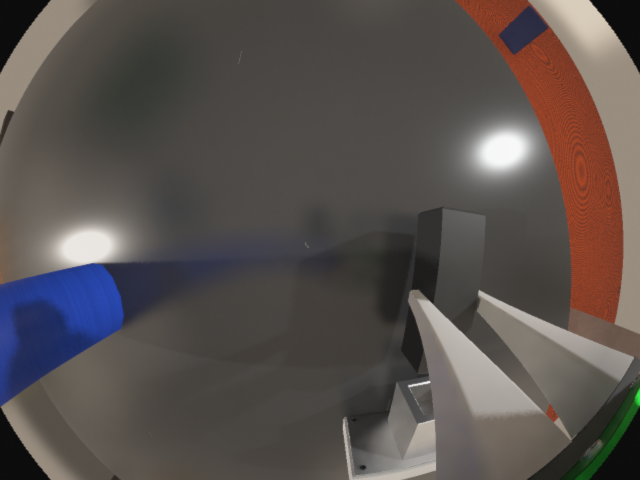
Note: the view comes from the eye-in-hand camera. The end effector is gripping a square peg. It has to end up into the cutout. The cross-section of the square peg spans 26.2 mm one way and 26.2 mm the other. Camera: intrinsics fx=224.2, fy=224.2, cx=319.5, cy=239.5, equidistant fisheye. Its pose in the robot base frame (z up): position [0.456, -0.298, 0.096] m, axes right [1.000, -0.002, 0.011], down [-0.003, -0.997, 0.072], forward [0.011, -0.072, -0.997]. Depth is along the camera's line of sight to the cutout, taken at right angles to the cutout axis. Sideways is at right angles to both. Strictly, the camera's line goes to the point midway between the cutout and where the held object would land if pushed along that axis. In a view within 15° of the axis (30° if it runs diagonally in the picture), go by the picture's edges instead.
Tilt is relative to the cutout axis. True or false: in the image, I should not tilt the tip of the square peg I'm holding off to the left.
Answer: True

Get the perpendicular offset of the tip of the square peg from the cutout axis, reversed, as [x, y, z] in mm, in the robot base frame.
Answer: [13.5, 0.0, -1.6]

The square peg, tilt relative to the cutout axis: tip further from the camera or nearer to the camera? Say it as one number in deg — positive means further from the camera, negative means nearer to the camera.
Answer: -5

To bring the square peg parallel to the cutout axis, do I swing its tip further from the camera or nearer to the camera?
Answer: further

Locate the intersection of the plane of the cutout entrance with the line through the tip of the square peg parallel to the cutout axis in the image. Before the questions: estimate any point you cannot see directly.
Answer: [418, 400]

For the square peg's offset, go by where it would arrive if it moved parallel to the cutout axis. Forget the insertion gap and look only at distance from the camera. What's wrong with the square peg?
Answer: Too close to the camera.

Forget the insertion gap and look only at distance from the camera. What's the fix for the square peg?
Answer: Move it away from the camera.

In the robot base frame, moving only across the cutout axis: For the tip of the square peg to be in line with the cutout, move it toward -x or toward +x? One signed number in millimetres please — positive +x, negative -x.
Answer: 13.5

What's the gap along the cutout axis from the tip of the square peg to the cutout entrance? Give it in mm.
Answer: 31.5 mm

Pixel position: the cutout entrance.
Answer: [436, 394]

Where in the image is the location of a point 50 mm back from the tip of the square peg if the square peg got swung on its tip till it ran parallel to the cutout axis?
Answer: [442, 274]

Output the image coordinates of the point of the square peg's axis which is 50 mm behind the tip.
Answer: [446, 273]

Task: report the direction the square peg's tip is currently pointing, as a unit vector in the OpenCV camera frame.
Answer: [-0.08, 1.00, 0.01]

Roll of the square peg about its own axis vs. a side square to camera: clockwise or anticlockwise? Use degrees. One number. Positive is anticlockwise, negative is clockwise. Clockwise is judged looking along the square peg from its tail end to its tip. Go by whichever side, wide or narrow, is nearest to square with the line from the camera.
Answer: 33

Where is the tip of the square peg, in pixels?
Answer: [428, 361]

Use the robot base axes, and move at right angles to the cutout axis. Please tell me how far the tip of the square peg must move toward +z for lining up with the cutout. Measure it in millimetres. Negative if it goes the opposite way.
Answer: -1.6

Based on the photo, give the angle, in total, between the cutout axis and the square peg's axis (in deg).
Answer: 6°
